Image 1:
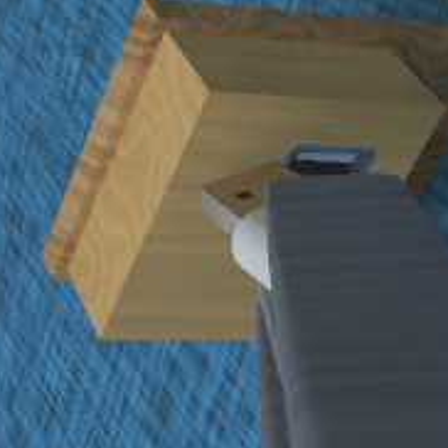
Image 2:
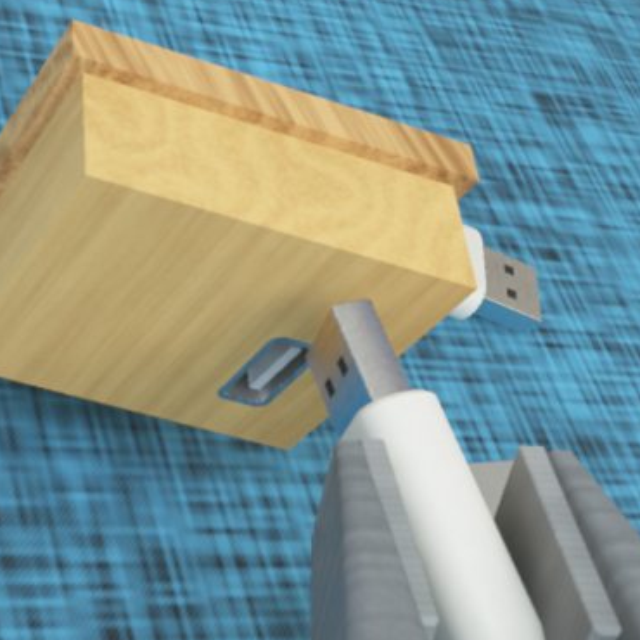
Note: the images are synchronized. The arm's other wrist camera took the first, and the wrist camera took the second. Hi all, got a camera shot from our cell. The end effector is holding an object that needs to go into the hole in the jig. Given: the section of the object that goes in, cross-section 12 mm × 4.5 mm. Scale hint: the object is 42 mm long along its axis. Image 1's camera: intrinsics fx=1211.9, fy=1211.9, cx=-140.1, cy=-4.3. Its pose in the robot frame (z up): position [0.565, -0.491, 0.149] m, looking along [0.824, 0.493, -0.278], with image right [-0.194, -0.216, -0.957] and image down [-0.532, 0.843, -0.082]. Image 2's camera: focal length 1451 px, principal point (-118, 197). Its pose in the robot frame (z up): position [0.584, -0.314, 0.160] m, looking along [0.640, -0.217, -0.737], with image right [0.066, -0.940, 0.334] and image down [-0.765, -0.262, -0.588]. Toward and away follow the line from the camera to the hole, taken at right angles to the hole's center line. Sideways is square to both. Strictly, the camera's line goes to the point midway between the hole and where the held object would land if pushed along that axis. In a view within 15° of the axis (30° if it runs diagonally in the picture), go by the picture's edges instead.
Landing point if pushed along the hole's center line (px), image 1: (227, 169)
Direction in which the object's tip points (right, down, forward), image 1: [-0.27, -0.26, 0.93]
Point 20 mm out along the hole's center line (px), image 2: (288, 526)
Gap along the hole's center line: 3.7 mm
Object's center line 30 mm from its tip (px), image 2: (450, 592)
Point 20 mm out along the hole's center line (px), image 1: (405, 266)
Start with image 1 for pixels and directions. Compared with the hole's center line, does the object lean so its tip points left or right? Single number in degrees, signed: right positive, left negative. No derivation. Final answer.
-13.8
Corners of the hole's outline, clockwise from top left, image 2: (222, 393), (278, 340), (317, 350), (260, 403)
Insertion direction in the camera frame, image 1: [-0.19, -0.53, 0.82]
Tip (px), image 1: (239, 186)
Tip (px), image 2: (336, 326)
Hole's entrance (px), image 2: (269, 372)
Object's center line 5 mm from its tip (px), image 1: (260, 202)
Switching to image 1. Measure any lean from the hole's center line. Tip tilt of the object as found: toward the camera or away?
As found, the tip is tilted 10.6° away from the camera.
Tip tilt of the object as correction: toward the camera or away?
As correction, the tip should be tilted 10.6° toward the camera.
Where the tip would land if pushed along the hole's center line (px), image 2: (331, 299)
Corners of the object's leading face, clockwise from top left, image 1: (198, 185), (275, 159), (278, 188), (202, 214)
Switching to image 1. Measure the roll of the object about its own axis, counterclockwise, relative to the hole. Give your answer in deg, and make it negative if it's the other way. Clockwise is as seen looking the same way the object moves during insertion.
20.5
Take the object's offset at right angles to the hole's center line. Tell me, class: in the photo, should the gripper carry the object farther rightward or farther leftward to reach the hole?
It should carry it farther rightward.
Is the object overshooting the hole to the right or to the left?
left
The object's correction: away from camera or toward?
Away from the camera.
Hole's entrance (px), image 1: (326, 165)
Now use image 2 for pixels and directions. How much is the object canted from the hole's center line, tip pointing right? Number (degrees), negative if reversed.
-13.1
